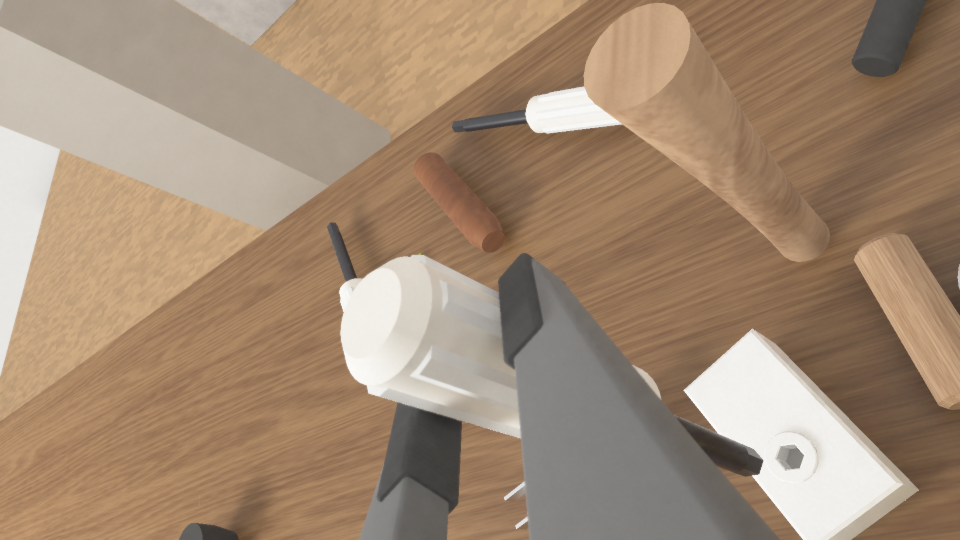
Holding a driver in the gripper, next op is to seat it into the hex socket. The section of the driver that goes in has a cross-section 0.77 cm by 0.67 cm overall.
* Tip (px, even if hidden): (750, 463)
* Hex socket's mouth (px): (789, 456)
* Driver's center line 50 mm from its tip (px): (654, 425)
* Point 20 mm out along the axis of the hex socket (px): (767, 449)

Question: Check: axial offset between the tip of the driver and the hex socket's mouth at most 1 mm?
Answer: No
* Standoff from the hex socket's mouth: 39 mm
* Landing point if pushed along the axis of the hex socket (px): (797, 476)

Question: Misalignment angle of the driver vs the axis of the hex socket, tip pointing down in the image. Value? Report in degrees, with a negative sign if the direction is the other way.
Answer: 2.6

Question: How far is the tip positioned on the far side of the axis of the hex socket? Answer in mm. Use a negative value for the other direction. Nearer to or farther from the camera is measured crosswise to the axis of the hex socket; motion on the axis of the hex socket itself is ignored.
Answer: -3

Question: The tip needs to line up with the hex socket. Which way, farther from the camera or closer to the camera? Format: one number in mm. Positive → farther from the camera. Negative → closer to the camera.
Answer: 3

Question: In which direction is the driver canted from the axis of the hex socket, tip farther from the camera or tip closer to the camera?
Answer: Closer
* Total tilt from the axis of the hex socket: 4.5°
